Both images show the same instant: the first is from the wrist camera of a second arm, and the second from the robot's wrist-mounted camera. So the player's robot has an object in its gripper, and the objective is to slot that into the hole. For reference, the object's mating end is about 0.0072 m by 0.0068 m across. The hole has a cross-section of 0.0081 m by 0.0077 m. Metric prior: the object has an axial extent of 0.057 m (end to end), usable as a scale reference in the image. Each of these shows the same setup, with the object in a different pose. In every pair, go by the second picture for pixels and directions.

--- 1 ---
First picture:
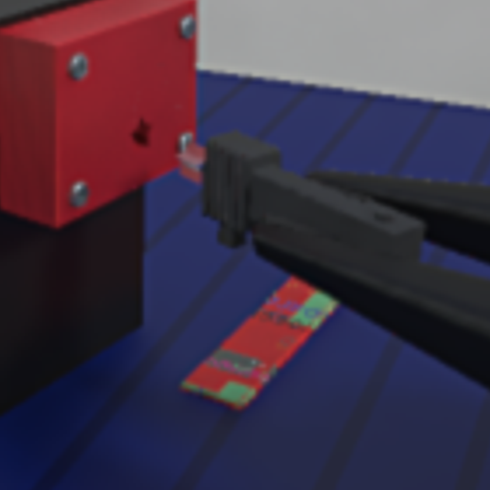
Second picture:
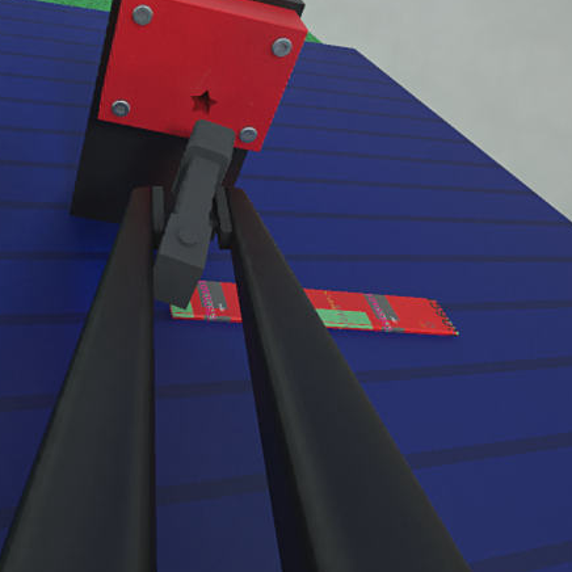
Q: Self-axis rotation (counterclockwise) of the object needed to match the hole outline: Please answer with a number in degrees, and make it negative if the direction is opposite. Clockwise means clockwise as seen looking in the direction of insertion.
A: +1.5
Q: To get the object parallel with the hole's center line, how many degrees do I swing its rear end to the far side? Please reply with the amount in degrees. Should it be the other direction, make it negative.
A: +4.3
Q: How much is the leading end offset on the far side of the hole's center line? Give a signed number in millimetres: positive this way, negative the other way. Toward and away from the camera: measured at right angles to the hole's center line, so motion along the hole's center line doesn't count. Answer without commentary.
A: +4
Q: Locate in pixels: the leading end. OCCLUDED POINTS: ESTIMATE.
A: (211, 134)
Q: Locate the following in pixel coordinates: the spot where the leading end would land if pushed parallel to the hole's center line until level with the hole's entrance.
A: (207, 115)
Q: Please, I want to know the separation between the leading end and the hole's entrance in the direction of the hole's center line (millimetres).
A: 10 mm

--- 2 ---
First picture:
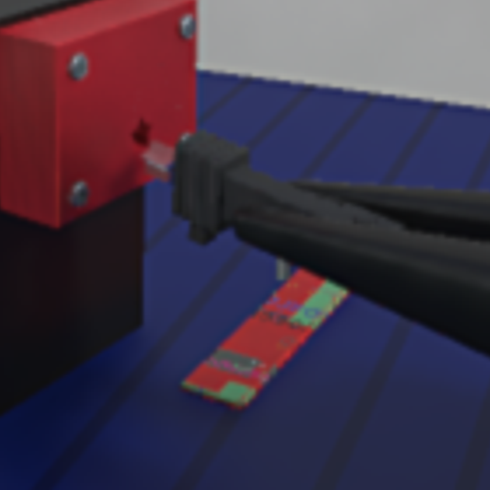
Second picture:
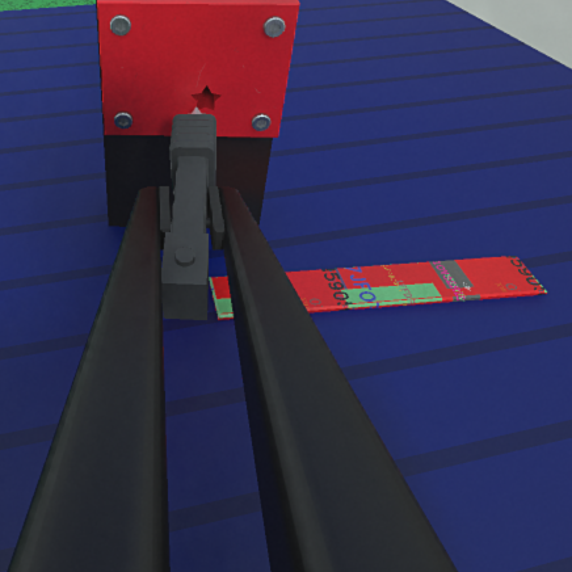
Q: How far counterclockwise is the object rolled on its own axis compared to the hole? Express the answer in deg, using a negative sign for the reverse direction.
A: +4.1
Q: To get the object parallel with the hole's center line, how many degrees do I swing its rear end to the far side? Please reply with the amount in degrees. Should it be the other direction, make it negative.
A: -4.7
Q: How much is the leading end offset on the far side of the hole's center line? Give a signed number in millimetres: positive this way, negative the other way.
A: +3
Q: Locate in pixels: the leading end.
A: (196, 117)
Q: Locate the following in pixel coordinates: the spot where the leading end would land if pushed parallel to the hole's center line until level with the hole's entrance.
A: (195, 108)
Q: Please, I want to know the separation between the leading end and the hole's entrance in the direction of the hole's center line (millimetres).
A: 5 mm

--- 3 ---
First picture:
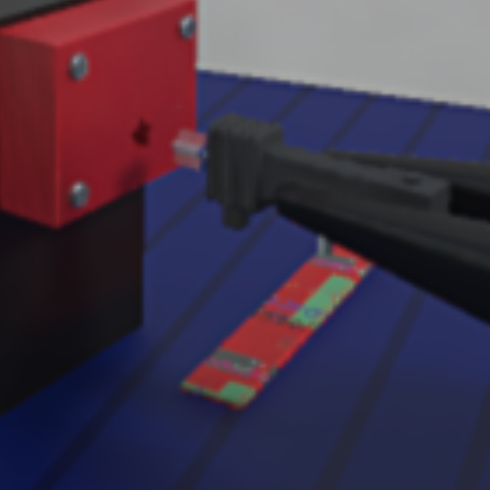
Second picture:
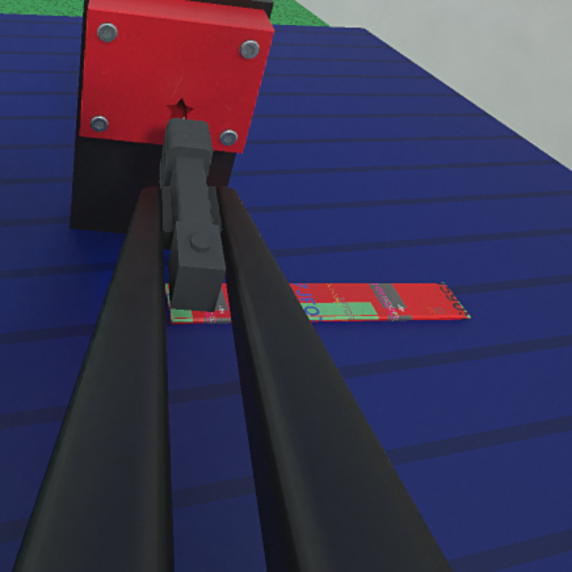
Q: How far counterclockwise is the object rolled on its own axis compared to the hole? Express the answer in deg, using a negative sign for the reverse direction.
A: 0.0
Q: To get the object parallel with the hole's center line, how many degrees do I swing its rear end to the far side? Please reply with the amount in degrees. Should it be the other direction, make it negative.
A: -0.4
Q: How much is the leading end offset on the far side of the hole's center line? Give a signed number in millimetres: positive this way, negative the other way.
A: 0
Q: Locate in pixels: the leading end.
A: (181, 129)
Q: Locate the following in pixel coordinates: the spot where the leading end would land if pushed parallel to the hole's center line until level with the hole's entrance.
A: (179, 111)
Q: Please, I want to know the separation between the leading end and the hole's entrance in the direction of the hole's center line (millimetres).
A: 10 mm

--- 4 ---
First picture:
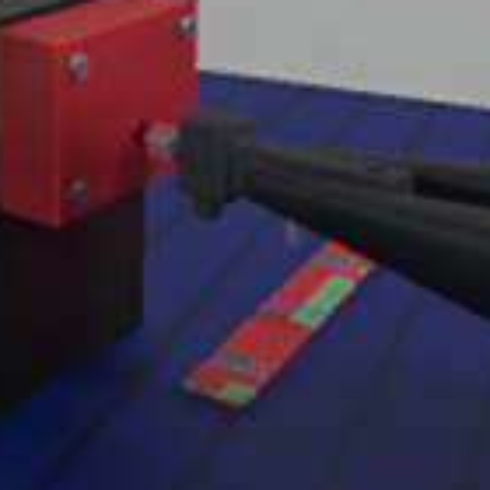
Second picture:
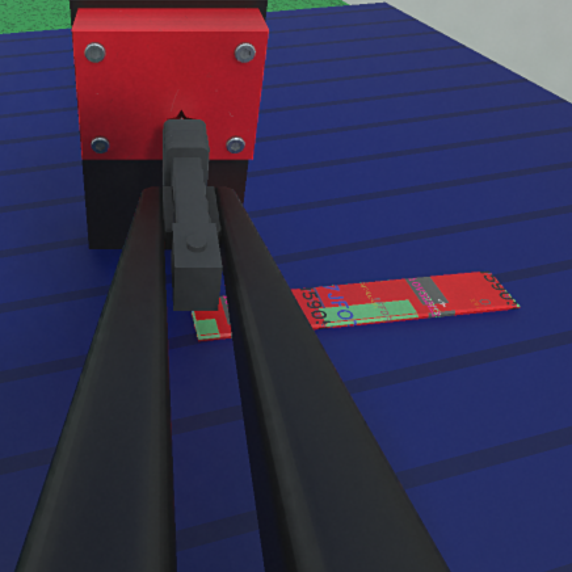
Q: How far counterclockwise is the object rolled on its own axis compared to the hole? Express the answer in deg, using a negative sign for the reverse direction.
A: 0.0
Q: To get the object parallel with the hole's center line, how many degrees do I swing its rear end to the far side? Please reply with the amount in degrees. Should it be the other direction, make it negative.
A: 0.0
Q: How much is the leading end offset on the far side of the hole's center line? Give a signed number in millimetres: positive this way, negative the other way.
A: 0
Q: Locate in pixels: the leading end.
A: (181, 129)
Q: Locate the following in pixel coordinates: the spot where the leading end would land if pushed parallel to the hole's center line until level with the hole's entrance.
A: (180, 123)
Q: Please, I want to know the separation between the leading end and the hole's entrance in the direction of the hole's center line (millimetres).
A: 3 mm

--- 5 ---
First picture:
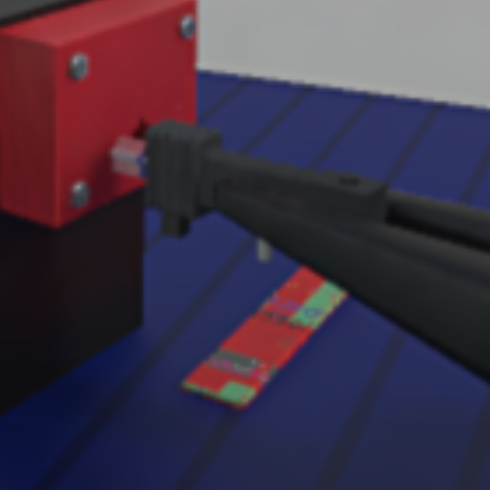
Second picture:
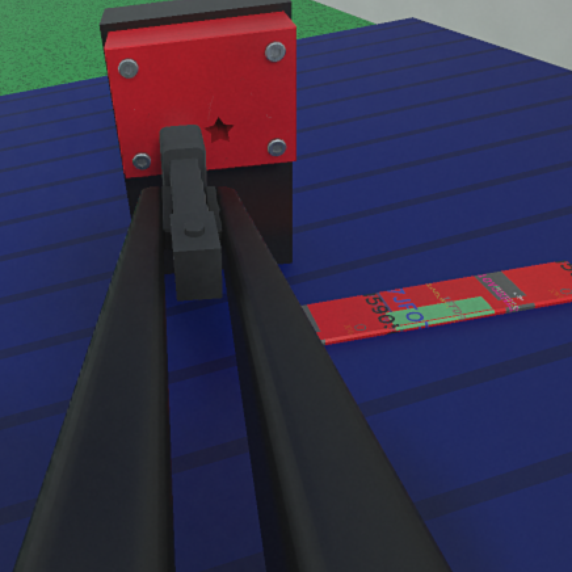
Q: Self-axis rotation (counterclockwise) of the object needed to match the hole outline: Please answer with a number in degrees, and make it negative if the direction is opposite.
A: +2.2
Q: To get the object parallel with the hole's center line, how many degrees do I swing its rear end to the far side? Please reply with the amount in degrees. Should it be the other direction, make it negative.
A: +0.9
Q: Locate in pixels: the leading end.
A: (179, 140)
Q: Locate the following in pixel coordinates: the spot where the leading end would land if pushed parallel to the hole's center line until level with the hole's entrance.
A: (178, 136)
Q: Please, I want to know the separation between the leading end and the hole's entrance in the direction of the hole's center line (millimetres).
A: 3 mm
